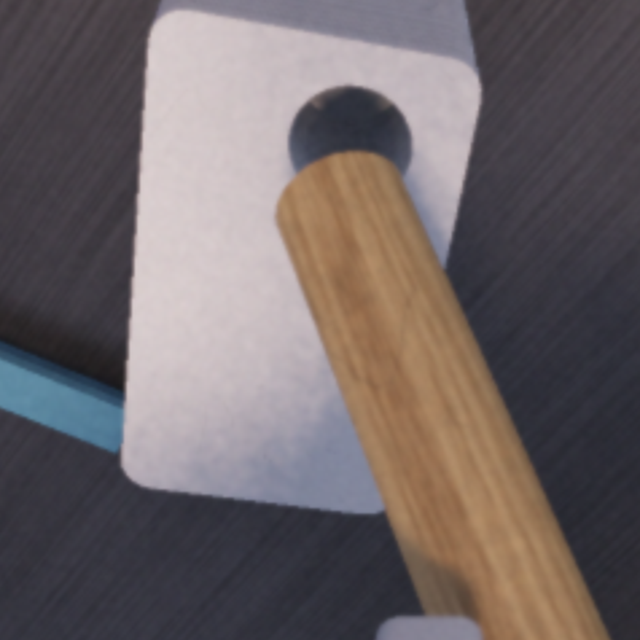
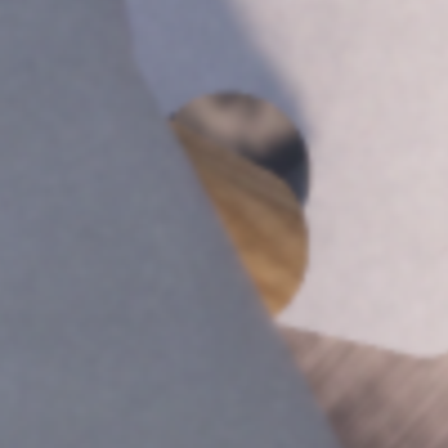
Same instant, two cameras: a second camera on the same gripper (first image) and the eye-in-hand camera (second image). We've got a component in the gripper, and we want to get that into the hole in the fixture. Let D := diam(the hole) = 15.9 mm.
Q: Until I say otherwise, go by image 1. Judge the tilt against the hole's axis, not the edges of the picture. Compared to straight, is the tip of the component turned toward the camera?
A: Yes
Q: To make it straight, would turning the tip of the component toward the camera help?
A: No
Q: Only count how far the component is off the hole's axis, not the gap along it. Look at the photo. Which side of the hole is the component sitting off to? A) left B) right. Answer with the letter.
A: A
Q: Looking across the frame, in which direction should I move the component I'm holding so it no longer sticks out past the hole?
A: To the right.
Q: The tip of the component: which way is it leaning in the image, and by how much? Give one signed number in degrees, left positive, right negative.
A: 18°
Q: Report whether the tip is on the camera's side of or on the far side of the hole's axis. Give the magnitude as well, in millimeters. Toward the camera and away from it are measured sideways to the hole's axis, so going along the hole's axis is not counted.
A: Camera's side, 1.8 mm
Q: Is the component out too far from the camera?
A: No
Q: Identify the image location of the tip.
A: (340, 203)
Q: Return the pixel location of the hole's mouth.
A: (350, 146)
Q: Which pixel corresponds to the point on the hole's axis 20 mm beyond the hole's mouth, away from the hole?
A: (350, 215)
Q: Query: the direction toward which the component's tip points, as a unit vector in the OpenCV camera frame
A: [-0.34, -0.83, 0.45]
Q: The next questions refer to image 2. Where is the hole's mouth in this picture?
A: (229, 173)
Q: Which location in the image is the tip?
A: (226, 248)
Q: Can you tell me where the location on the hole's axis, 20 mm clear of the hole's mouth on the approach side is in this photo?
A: (214, 224)
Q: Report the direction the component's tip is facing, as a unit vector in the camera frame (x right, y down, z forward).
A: [0.34, 0.30, 0.89]
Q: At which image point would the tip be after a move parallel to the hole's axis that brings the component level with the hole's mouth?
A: (240, 193)
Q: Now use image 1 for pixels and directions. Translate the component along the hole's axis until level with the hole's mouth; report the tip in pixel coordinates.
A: (341, 132)
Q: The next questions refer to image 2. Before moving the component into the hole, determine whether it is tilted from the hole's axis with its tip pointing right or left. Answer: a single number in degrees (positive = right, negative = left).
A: +16
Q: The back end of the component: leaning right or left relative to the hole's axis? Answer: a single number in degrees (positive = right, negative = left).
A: -16
